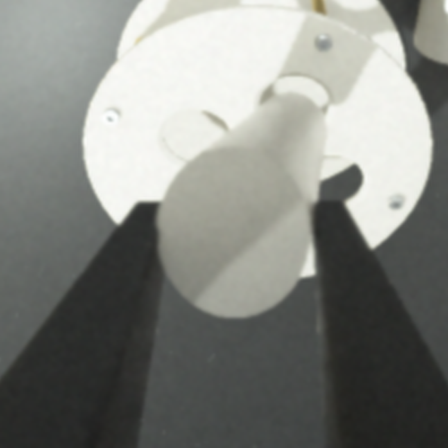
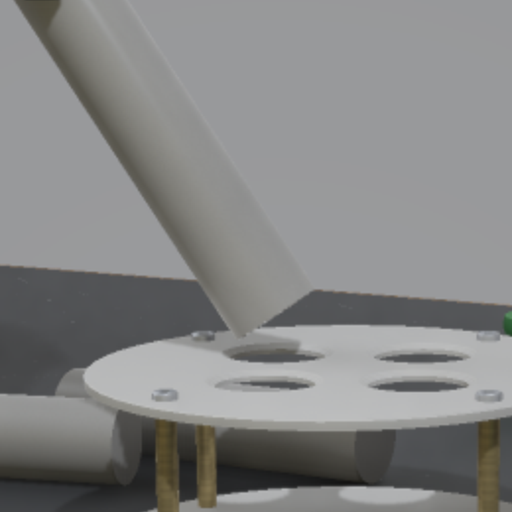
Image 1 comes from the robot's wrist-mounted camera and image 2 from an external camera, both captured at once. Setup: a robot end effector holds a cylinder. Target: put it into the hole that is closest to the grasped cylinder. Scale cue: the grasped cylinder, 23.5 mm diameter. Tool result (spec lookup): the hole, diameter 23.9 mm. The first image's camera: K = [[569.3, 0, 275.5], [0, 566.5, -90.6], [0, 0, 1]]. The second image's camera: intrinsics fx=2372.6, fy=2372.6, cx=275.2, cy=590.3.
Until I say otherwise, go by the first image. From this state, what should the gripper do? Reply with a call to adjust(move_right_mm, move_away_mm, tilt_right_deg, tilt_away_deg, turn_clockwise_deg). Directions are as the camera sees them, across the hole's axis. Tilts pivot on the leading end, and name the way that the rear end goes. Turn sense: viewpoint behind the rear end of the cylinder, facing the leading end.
adjust(1.4, -0.5, 5, 34, 0)
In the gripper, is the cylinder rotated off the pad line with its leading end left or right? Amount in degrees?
Right, 6°
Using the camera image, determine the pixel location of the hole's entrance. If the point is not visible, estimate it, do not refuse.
(294, 107)
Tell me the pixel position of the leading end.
(290, 129)
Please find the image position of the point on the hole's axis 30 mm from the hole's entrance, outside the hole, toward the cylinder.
(297, 177)
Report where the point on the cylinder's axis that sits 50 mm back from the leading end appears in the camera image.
(272, 160)
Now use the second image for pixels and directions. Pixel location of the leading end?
(276, 314)
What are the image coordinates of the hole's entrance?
(277, 352)
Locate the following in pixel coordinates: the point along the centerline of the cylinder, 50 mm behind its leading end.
(164, 144)
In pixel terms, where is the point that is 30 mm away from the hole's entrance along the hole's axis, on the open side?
(275, 232)
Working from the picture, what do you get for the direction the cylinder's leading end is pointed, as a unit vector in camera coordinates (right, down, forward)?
[0.55, 0.83, 0.08]
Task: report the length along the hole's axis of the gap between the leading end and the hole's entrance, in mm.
10 mm
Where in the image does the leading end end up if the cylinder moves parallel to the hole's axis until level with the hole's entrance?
(277, 353)
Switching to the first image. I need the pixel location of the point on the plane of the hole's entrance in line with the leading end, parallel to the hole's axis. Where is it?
(290, 109)
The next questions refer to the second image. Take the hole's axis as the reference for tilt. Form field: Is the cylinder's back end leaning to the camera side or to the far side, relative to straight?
The back end leans 10° to the far side.
